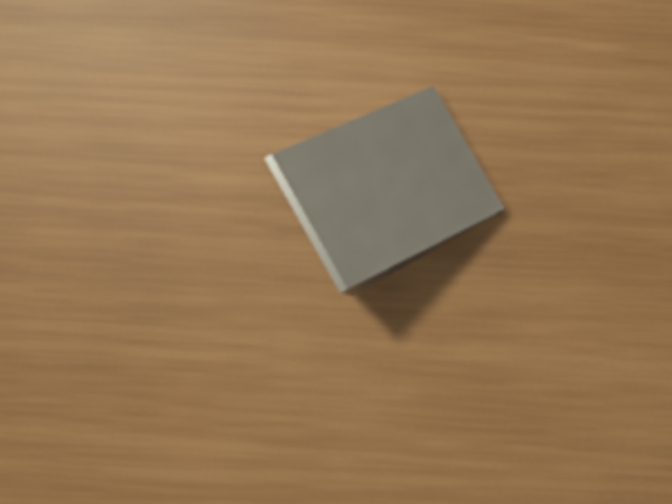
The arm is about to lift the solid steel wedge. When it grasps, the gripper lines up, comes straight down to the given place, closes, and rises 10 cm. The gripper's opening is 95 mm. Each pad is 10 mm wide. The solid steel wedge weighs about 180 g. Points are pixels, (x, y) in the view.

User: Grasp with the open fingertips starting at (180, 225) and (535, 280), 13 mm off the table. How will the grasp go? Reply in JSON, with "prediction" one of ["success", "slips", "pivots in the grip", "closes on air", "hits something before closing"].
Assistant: {"prediction": "slips"}
